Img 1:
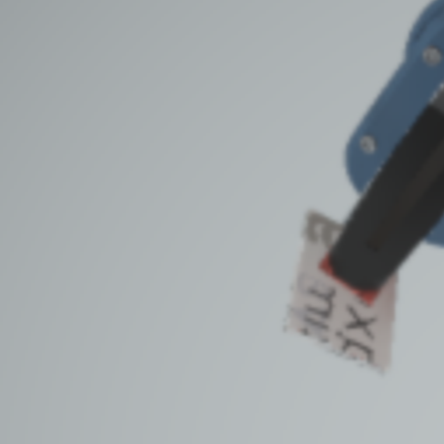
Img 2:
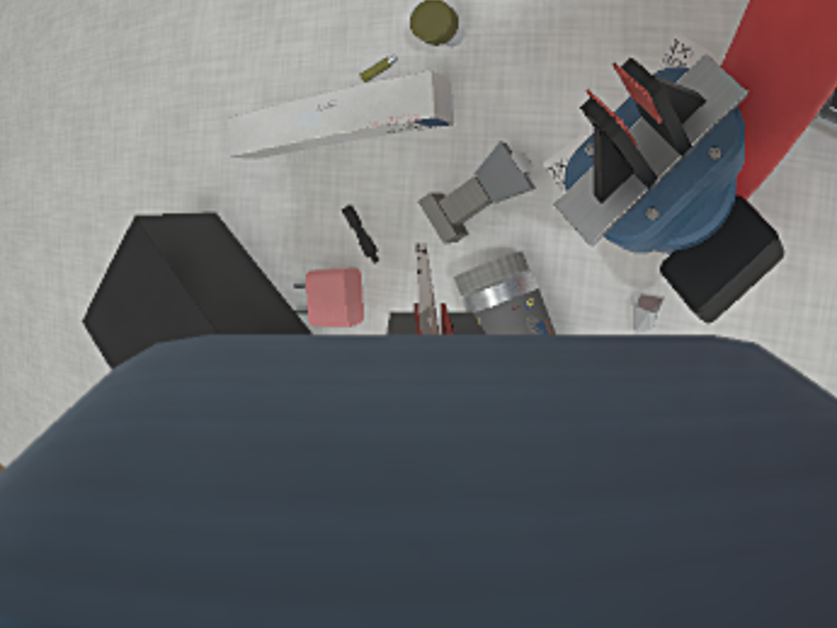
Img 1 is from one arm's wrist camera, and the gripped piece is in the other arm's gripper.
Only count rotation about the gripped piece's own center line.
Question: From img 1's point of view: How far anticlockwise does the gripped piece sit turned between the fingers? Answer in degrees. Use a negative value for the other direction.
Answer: -8.8

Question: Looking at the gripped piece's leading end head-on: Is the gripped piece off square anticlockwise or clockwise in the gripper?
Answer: Clockwise
